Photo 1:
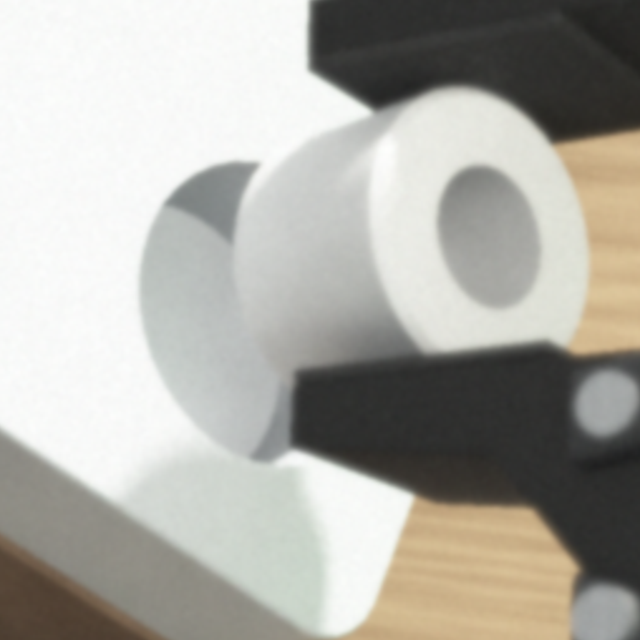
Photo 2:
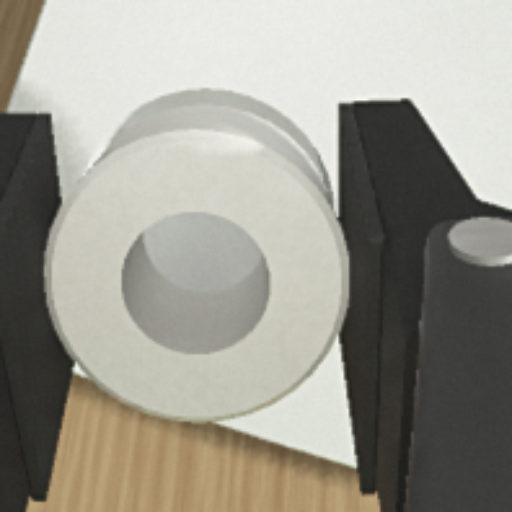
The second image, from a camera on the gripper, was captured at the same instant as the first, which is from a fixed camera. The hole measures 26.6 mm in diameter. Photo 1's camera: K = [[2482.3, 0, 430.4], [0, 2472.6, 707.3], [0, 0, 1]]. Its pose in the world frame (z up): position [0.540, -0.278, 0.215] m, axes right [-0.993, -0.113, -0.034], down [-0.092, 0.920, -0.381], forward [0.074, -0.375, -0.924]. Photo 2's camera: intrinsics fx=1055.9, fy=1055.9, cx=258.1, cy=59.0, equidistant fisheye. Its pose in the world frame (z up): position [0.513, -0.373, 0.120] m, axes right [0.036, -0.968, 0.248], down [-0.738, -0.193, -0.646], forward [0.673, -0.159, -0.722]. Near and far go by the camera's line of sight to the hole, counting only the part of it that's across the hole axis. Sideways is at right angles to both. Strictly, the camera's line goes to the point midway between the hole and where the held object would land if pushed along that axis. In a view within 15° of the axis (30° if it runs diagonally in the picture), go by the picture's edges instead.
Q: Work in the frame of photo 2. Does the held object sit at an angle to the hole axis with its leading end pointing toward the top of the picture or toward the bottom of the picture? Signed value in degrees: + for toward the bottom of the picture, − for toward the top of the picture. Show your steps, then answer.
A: Leading end at [204, 232]
10 mm back along its center line: [199, 260]
If it were straight, that would be at [200, 254]
The difference has a component of 6.0 px toward the bottom of the picture
At about 11.85 px/mm, that's 6.0 / 11.85 = 0.5 mm
Its tail end leans asin(0.5 / 10) = 3° that way, so its leading end points toward the top of the picture
Final answer: -3

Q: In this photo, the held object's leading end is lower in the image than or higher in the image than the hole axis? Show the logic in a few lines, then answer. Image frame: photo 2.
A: Leading end at [204, 232], hole at [206, 217]
Gap along the axis ≈ 11.9 mm
Pushed straight in, it lands at [209, 211]
Its miss has a component of 6.3 px toward the top of the picture
Scale that way ≈ 9.58 px/mm
Offset = 6.3 / 9.58 = 0.7 mm
Final answer: Higher
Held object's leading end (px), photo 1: [346, 278]
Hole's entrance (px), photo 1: [266, 312]
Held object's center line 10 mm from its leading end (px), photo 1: [428, 254]
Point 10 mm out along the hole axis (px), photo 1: [338, 289]
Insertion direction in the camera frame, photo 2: [-0.01, -0.02, 1.00]
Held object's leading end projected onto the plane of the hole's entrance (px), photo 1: [261, 306]

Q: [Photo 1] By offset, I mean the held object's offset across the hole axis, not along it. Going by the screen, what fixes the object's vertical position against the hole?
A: Bring it lower

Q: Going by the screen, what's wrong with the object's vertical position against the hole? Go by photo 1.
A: It's high
